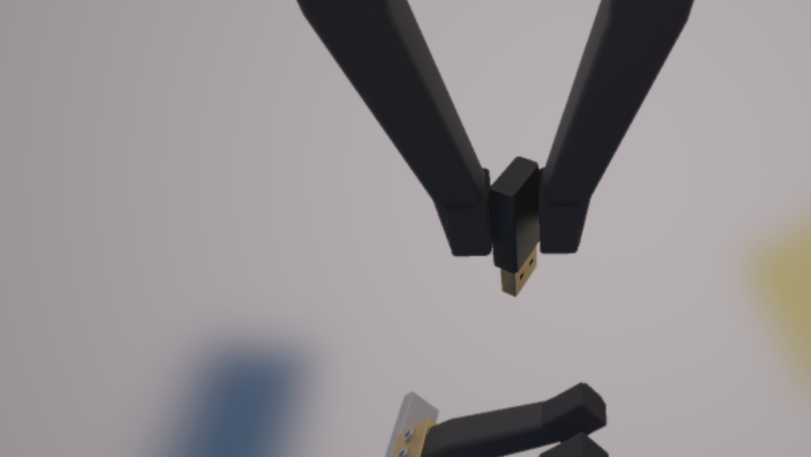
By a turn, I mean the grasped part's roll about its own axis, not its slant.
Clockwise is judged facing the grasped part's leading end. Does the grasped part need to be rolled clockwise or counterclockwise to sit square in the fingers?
Clockwise

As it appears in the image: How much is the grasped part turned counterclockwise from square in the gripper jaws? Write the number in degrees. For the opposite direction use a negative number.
-28

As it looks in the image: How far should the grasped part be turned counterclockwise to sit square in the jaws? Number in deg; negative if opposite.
28
